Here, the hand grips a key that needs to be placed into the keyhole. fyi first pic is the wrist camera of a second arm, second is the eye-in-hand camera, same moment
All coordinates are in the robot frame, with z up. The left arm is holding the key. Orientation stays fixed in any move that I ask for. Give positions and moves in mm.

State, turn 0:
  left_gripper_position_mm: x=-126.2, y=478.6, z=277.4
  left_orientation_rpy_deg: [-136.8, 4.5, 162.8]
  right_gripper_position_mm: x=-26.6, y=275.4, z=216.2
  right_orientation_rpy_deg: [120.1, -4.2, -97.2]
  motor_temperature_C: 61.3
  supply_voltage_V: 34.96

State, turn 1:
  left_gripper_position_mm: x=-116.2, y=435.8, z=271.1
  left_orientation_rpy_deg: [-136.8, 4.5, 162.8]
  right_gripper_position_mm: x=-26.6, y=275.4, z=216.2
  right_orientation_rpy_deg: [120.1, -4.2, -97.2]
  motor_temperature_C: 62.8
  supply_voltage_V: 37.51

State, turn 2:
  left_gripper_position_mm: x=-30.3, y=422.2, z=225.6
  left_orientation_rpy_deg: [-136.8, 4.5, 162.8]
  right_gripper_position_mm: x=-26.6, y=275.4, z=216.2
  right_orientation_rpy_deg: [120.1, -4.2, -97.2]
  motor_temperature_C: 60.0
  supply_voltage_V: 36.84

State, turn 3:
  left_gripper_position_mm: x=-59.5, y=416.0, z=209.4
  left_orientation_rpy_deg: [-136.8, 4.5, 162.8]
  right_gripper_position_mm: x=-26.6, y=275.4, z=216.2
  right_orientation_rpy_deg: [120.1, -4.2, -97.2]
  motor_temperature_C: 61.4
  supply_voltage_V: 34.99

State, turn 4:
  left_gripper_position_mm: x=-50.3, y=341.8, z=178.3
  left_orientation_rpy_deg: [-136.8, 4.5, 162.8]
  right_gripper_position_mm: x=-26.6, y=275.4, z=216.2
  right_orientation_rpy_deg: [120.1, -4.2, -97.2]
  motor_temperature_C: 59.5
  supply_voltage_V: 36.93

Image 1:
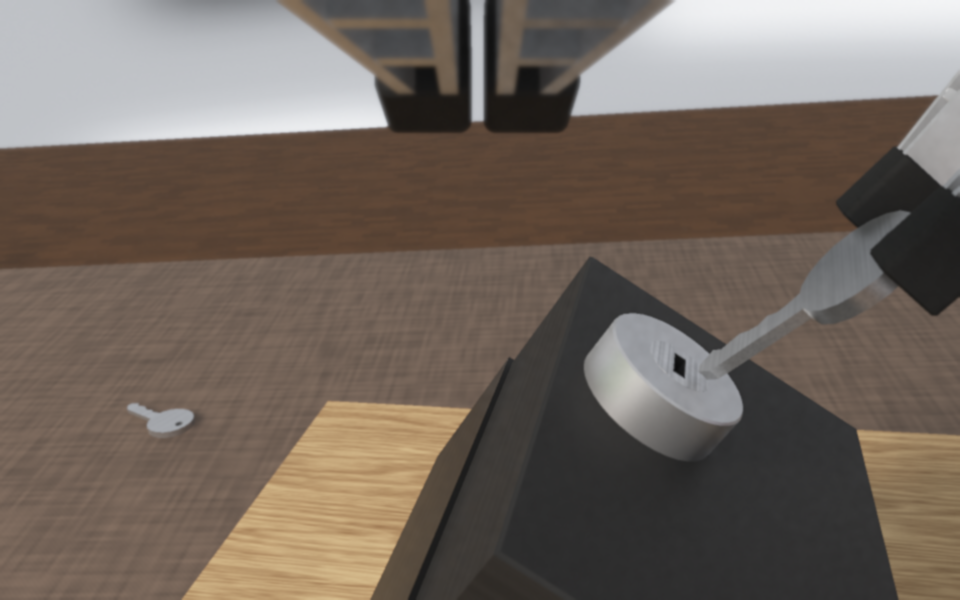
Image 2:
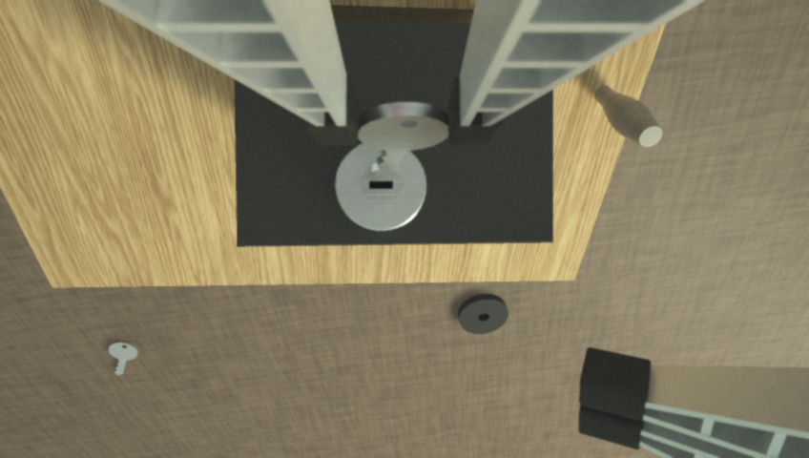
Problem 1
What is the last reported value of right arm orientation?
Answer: [120.1, -4.2, -97.2]
